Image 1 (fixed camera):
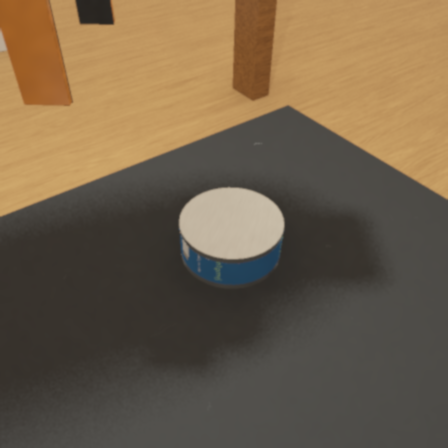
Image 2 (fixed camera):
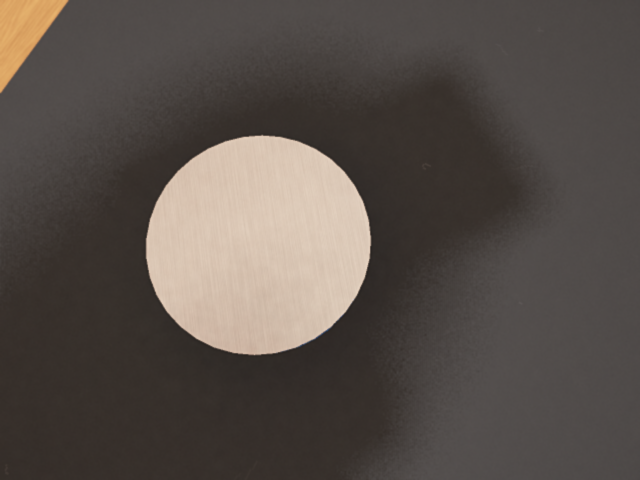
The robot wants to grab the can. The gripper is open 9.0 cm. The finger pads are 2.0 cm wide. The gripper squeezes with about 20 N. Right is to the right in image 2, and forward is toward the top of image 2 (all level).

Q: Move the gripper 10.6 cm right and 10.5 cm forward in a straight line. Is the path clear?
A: Yes.
